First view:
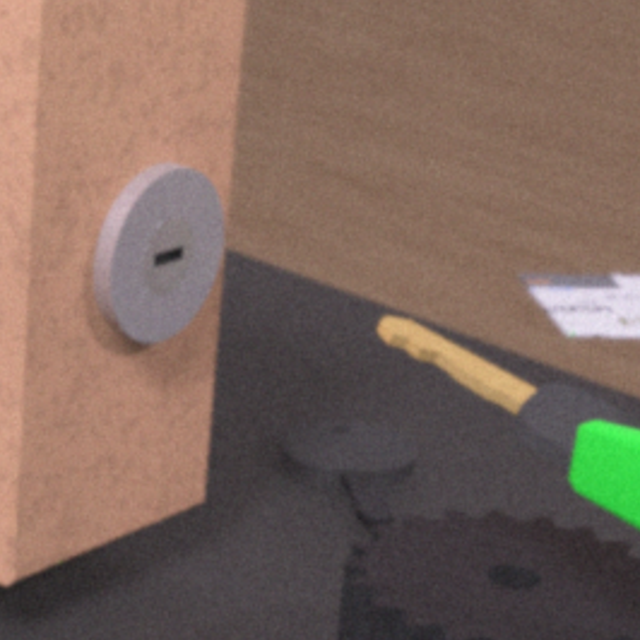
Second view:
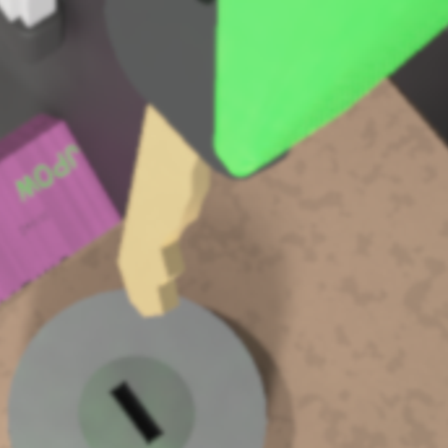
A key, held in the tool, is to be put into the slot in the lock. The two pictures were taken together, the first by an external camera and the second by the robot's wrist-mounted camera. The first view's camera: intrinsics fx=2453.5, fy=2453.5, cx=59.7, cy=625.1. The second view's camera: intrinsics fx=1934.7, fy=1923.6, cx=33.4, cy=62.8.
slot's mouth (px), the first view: x=168, y=256
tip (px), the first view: x=382, y=323
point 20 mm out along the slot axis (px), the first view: x=265, y=286
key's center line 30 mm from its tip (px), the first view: x=552, y=416
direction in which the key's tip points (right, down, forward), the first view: [-0.82, -0.50, 0.27]
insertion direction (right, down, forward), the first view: [-0.75, -0.33, 0.58]
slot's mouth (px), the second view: x=136, y=412
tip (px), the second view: x=145, y=304
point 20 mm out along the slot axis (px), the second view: x=139, y=366
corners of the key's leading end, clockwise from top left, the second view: x=130, y=300, x=147, y=291, x=161, y=307, x=144, y=316
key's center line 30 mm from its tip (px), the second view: x=192, y=85
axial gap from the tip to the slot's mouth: 42.8 mm
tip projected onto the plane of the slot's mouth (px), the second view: x=137, y=413
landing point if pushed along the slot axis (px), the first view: x=167, y=256
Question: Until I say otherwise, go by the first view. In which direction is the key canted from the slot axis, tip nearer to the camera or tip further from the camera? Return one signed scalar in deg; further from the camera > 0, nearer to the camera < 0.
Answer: -18.0
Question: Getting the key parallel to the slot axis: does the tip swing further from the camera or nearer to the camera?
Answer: further
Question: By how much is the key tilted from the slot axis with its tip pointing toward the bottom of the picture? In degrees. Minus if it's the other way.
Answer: -10.9
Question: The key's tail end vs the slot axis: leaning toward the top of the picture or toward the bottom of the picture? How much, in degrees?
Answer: down, 10.9 deg
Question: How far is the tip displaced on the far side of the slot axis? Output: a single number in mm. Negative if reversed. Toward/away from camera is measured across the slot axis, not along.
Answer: -0.2
